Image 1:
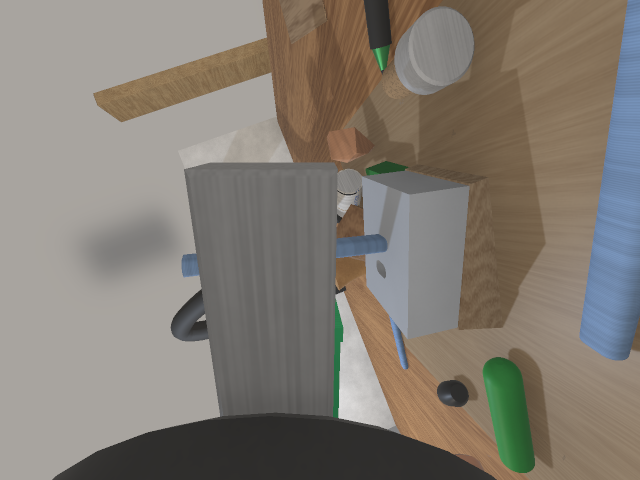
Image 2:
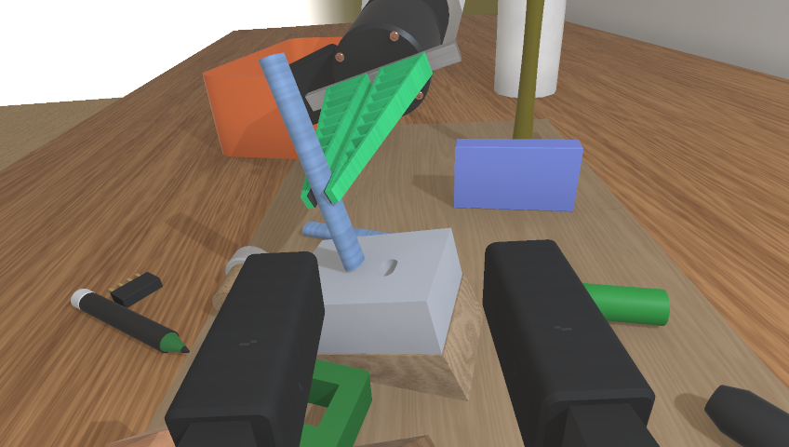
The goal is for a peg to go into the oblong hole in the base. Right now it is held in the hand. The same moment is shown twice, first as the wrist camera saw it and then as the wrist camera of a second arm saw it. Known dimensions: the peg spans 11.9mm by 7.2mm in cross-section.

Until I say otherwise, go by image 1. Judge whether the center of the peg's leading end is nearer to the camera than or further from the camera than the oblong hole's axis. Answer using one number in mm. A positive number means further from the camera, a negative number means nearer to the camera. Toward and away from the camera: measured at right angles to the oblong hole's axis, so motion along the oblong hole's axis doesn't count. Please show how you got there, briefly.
Image 1: tip at (381, 242), oblong hole at (380, 268)
Image 2: tip at (355, 264), oblong hole at (387, 267)
Let g be the gap along the axis, d the offset away from image 1's camera, and s the offset downward in image 1
s ≈ -12.5 mm
In image 1 it looks -2.7 mm out along the axis: 0.94 g + 0.34 d + 0.01 s = -2.7
In image 2 it looks 5.7 mm out along the axis: 0.86 g - 0.51 d = 5.7
Solving: g = 0.8 mm, d = -9.8 mm
=> -9.8
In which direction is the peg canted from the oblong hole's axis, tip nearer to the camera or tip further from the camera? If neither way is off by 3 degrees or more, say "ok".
further
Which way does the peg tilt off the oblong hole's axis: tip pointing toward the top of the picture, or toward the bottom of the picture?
down
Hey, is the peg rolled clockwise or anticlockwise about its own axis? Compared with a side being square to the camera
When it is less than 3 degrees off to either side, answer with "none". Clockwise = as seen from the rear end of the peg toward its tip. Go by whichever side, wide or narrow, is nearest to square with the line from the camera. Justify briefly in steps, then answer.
Across its tip, its midline runs from (380, 249) to (381, 235)
Square to the camera, that would run from (382, 250) to (380, 235)
So it's rolled about 22° clockwise
=> clockwise
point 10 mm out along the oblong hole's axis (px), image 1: (362, 272)
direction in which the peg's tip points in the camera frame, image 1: [0.95, -0.10, 0.29]
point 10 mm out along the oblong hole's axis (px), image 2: (380, 247)
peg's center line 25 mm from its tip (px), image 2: (333, 211)
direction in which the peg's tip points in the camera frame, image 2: [0.32, 0.89, 0.32]
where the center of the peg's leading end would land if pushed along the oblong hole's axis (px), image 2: (355, 265)
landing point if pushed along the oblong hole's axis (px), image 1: (382, 242)
